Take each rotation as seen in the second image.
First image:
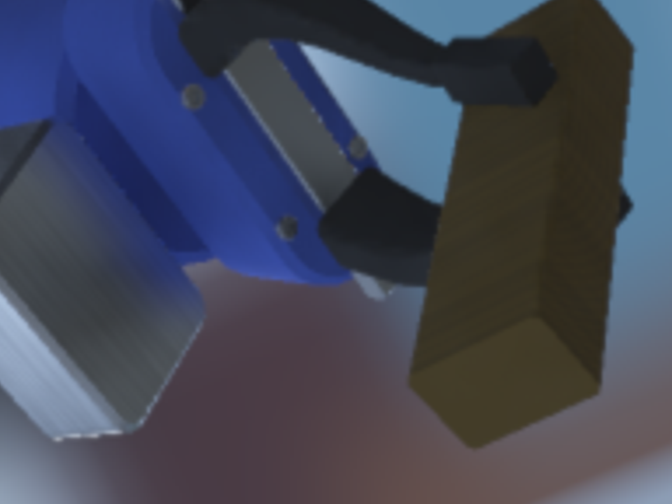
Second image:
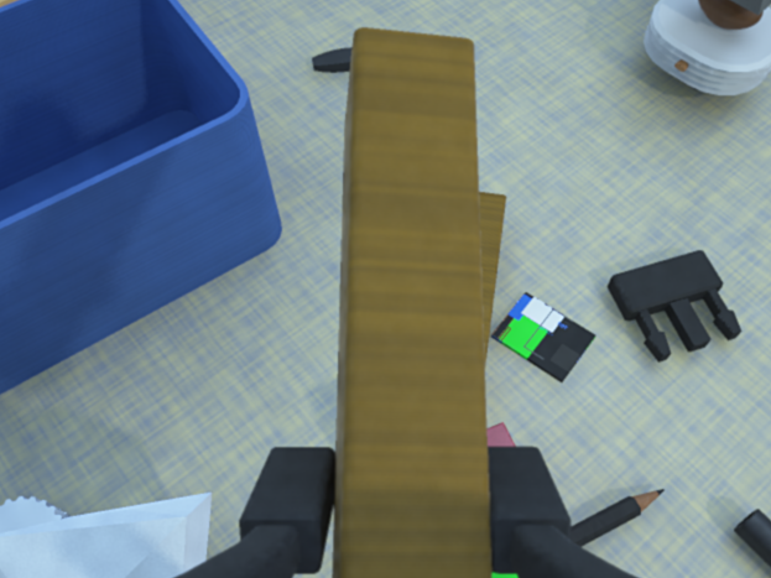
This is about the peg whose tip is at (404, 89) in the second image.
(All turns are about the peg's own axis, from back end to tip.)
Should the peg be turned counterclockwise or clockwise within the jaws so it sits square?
Counterclockwise

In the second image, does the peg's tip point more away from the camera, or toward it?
Away

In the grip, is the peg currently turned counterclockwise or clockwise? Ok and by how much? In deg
8.0° clockwise
